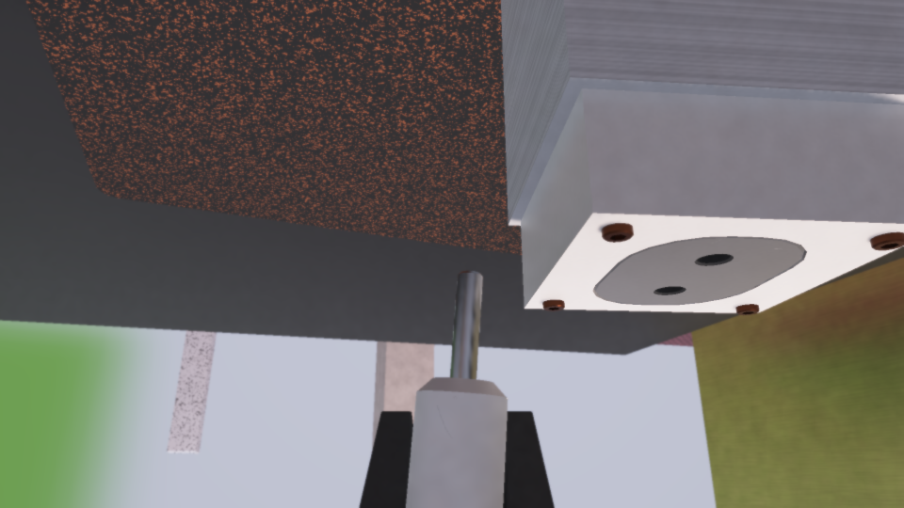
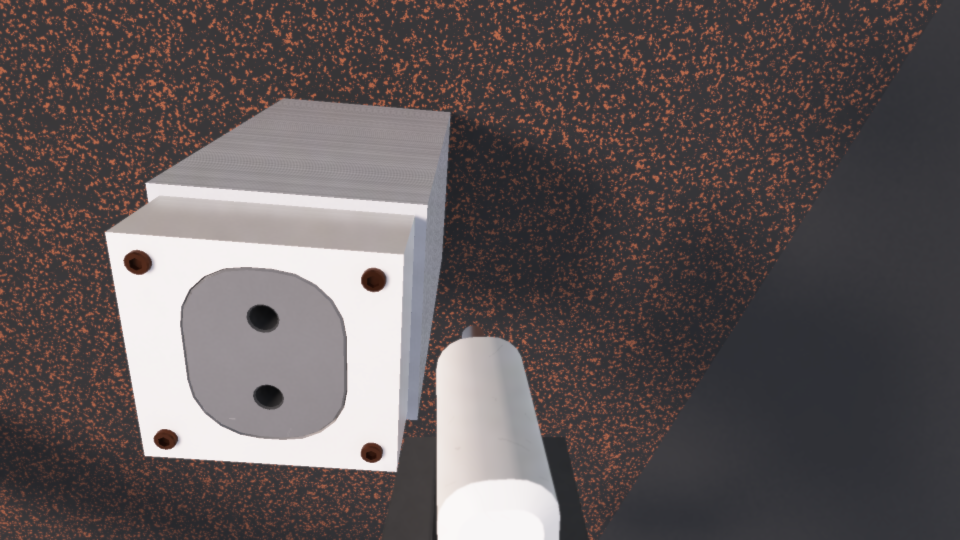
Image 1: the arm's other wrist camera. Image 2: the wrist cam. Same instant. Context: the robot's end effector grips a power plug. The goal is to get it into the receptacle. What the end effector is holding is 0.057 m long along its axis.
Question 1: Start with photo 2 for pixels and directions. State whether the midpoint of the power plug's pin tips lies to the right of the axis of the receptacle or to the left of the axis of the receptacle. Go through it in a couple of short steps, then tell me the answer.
Tip at [473, 376], receptacle at [265, 359]
Gap along the axis ≈ 2.8 mm
Pushed straight in, it lands at [473, 368]
Its miss has a component of 202.0 px to the right
Scale that way ≈ 4.91 px/mm
Offset = 202.0 / 4.91 = 41.1 mm
=> right
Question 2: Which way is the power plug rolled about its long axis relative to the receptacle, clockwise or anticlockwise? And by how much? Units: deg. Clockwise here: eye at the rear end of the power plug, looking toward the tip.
anticlockwise, 5 degrees
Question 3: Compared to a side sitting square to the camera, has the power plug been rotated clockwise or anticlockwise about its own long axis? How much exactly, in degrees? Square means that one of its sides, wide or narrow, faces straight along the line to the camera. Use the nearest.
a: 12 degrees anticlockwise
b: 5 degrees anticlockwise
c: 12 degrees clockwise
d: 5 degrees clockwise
d
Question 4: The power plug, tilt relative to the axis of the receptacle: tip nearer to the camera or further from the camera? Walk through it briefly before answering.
Tip at [473, 376]
30 mm back along its center line: [484, 476]
If it were straight, that would be at [470, 484]
The difference has a component of 10.4 px nearer to the camera
At about 4.99 px/mm, that's 10.4 / 4.99 = 2.1 mm
Its rear end leans asin(2.1 / 30) = 4° that way, so its tip points further from the camera
=> further
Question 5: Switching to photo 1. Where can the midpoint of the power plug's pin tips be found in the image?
[469, 287]
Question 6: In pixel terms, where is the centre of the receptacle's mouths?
[690, 276]
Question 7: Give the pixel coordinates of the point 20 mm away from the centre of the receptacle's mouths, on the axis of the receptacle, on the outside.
[705, 382]
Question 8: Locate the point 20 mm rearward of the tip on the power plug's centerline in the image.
[461, 396]
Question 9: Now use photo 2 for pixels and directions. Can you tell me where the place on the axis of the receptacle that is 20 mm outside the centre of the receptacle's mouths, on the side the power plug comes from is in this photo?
[230, 421]
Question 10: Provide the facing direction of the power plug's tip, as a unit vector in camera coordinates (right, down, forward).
[-0.07, -0.37, 0.93]
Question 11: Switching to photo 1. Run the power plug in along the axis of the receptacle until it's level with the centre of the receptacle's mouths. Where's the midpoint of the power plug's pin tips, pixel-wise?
[469, 272]
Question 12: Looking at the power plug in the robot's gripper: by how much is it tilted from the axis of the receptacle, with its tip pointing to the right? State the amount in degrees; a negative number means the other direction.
5
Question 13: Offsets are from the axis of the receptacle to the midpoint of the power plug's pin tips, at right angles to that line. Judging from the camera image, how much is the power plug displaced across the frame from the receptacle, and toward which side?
41.0 mm toward the left
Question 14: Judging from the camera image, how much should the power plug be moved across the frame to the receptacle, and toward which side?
41.0 mm toward the right
